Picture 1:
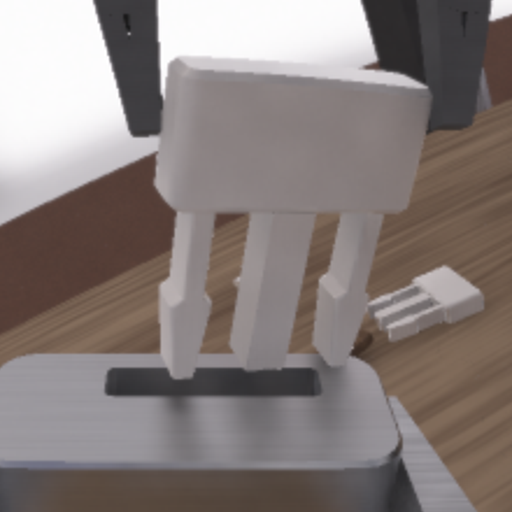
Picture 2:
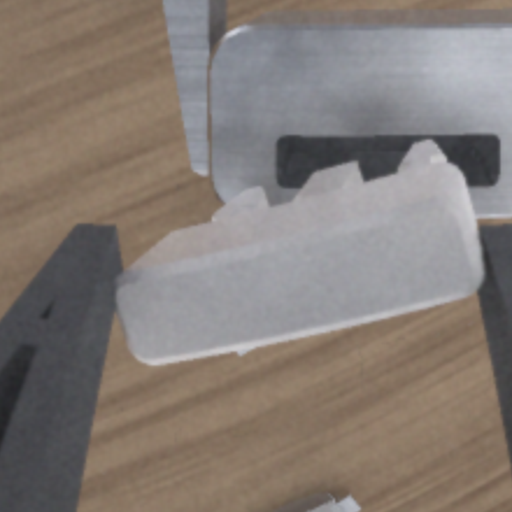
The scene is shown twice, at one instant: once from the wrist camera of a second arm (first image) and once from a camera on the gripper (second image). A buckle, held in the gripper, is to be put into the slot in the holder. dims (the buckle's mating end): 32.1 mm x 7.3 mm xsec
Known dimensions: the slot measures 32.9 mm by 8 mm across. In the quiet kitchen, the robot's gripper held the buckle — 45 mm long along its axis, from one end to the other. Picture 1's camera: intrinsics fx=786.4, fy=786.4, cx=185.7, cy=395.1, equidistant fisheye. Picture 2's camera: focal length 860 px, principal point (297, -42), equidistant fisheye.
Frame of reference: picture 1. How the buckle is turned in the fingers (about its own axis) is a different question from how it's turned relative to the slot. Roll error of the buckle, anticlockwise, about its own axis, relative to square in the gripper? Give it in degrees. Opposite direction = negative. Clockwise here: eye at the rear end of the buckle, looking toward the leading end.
17

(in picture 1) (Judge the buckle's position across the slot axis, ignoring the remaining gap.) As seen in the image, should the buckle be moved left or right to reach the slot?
Left

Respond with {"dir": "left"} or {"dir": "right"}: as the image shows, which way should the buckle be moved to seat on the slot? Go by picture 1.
{"dir": "left"}

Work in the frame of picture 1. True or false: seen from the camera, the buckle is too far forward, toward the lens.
False

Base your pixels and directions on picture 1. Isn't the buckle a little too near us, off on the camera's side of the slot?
No

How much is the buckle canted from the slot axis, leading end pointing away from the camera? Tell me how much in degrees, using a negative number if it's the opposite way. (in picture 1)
2

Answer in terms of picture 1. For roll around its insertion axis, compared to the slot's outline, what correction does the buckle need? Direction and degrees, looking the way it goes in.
Clockwise 17°

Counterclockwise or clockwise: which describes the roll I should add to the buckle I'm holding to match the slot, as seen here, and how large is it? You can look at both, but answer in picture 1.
Clockwise, 17°.

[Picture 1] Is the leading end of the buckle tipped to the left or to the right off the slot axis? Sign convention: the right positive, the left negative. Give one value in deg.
-6

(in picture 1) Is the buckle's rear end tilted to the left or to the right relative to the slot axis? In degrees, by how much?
6 deg right

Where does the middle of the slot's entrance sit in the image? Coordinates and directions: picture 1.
(213, 381)

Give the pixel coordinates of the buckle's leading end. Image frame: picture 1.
(255, 358)

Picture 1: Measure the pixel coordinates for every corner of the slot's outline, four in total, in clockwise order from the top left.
(107, 367), (316, 367), (324, 396), (103, 396)

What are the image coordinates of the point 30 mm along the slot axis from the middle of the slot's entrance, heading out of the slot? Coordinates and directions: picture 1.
(217, 193)

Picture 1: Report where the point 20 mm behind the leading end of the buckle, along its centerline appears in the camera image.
(277, 242)

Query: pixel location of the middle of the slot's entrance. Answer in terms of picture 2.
(388, 162)

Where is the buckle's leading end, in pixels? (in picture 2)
(342, 189)

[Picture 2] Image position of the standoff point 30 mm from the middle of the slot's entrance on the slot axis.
(401, 220)

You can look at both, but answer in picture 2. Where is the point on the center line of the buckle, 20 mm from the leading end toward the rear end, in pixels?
(324, 224)

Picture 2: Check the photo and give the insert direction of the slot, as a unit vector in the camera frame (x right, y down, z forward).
[0.06, 0.01, 1.00]

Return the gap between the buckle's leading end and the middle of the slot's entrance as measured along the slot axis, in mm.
1.9

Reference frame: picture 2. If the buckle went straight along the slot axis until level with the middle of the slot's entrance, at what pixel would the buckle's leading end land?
(342, 186)

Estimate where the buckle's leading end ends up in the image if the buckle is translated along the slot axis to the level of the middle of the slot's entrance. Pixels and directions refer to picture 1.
(255, 368)

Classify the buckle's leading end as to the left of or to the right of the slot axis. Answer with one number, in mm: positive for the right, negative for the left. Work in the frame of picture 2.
-6.7

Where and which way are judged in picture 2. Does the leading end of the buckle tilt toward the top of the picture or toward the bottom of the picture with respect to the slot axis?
down
